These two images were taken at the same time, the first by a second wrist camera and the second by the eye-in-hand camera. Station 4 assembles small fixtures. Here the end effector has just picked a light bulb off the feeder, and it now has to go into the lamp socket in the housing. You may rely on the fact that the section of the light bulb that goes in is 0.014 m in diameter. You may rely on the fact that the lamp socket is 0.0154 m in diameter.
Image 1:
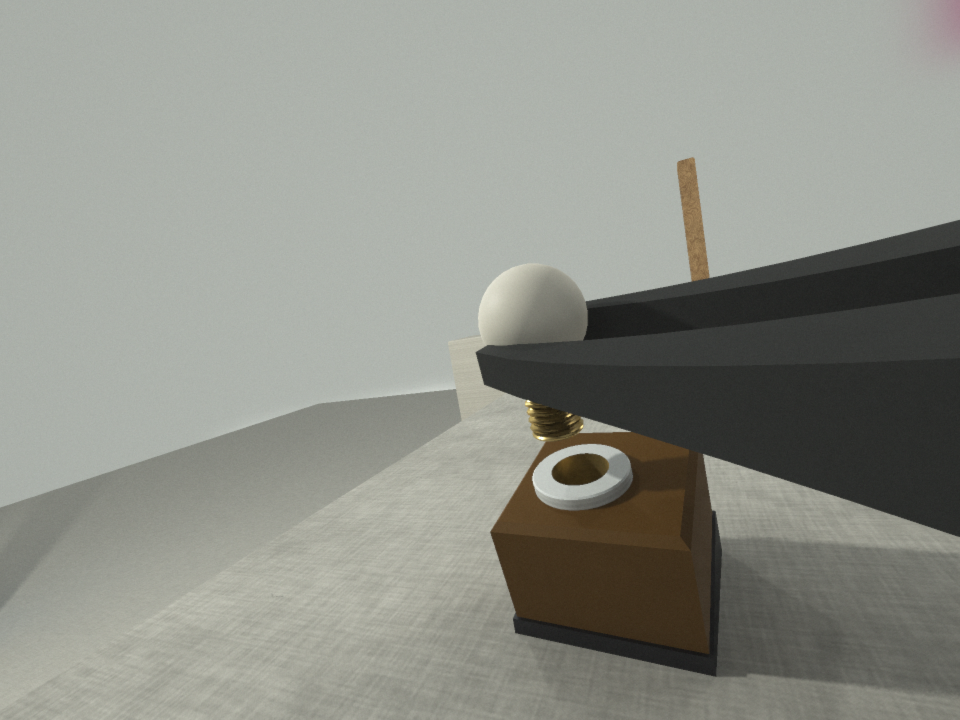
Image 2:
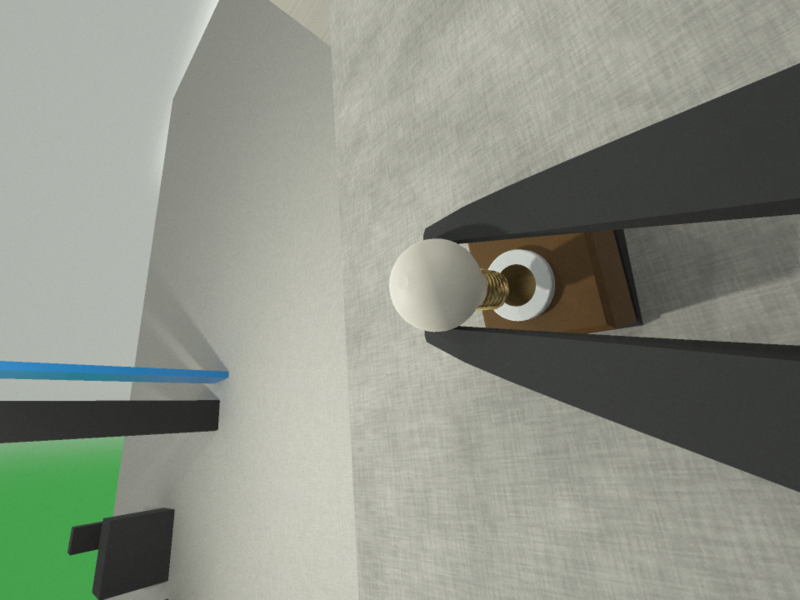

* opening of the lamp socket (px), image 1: [579, 468]
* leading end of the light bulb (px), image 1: [558, 430]
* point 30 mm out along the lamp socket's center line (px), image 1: [554, 365]
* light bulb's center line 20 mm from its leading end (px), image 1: [541, 358]
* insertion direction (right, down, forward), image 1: [0.27, 0.92, 0.27]
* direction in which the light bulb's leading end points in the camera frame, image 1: [0.25, 0.95, 0.21]
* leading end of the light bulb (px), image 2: [491, 290]
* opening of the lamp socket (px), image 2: [515, 285]
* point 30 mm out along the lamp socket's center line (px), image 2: [469, 286]
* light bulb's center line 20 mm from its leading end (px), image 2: [457, 287]
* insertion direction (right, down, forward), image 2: [0.69, -0.04, 0.72]
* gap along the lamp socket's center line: 12 mm
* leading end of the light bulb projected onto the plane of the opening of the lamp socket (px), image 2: [508, 289]
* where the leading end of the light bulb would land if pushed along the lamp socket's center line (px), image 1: [568, 470]
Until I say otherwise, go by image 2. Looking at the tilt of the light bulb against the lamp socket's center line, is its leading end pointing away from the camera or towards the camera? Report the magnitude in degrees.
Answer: 1 degree towards
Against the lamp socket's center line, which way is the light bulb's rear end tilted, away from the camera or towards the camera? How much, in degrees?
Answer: 1 degree away
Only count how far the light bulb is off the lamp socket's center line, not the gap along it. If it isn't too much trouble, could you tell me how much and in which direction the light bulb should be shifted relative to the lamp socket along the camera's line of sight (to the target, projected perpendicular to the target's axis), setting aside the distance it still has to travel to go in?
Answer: 3 mm toward the camera
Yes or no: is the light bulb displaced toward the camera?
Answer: No
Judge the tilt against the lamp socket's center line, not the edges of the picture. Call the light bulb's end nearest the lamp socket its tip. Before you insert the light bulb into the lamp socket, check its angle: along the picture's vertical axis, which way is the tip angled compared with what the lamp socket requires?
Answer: Down
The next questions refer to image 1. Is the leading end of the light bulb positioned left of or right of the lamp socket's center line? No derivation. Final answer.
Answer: left
